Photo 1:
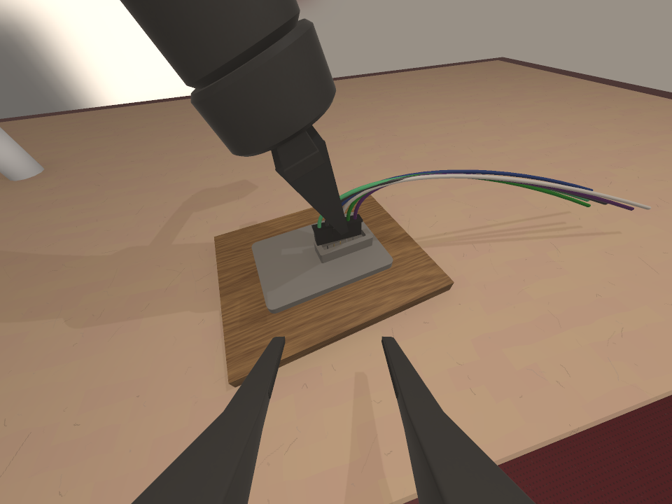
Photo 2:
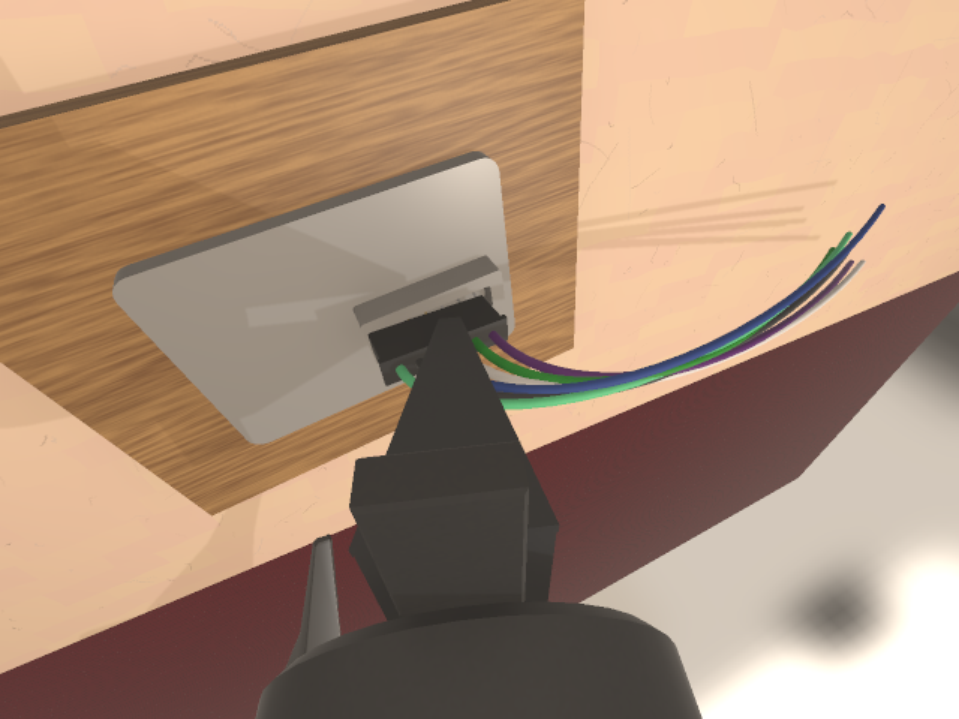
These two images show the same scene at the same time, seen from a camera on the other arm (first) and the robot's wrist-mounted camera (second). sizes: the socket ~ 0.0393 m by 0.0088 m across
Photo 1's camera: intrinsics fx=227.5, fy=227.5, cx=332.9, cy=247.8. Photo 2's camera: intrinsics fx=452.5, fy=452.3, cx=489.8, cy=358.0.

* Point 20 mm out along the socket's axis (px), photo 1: (343, 221)
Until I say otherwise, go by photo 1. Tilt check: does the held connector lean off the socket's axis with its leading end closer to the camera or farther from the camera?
Closer
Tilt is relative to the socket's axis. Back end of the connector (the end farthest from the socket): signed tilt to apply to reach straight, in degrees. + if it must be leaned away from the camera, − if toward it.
-3°
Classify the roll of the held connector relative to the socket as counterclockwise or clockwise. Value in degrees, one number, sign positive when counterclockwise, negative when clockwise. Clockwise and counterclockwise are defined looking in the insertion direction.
-5
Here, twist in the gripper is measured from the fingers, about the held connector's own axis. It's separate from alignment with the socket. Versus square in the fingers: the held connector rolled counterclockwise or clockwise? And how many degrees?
Counterclockwise, 2°
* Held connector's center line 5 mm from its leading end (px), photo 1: (337, 232)
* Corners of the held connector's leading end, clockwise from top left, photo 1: (314, 239), (357, 228), (361, 234), (317, 246)
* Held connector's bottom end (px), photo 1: (338, 237)
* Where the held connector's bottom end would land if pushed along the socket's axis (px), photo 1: (338, 239)
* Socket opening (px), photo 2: (438, 317)
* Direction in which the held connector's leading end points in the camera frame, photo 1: [0.05, 0.71, 0.70]
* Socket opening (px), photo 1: (343, 239)
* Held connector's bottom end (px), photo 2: (429, 323)
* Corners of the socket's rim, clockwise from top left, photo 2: (378, 331), (490, 285), (493, 305), (386, 350)
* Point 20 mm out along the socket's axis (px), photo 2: (463, 355)
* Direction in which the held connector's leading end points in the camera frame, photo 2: [-0.45, -0.58, 0.67]
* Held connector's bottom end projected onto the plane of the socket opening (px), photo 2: (426, 318)
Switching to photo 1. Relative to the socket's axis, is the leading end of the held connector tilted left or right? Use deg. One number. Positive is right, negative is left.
0
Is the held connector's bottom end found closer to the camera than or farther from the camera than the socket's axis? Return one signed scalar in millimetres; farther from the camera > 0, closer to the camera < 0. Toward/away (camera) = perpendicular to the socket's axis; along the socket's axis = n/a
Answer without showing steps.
0.0
